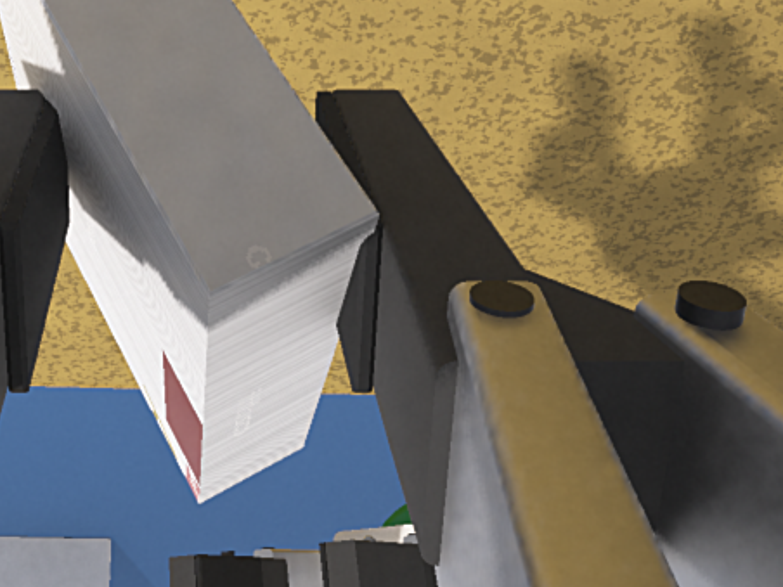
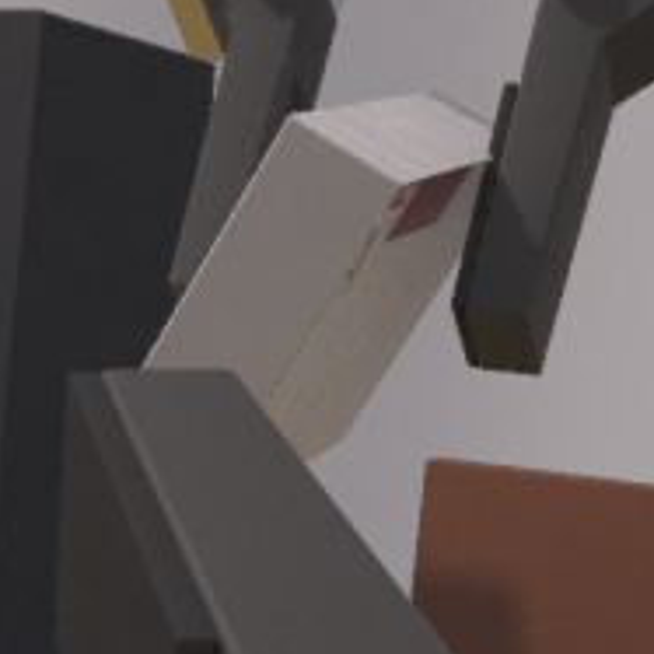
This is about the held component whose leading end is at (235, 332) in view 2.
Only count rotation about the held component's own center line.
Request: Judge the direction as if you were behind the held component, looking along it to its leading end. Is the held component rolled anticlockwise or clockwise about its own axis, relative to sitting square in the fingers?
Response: anticlockwise
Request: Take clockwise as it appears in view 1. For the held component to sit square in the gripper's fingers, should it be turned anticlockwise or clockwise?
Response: clockwise
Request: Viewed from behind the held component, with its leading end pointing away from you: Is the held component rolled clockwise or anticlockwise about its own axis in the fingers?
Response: anticlockwise
